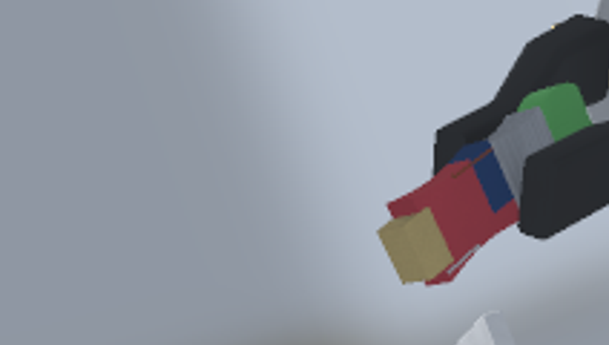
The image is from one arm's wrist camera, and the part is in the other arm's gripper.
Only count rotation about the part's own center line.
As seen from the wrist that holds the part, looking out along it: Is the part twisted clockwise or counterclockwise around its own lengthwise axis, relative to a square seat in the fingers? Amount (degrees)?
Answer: 28 deg clockwise
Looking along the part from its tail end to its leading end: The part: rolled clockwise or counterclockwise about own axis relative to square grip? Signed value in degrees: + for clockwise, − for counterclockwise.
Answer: 28
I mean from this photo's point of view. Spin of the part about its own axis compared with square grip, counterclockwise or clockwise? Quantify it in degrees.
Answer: 28 deg counterclockwise
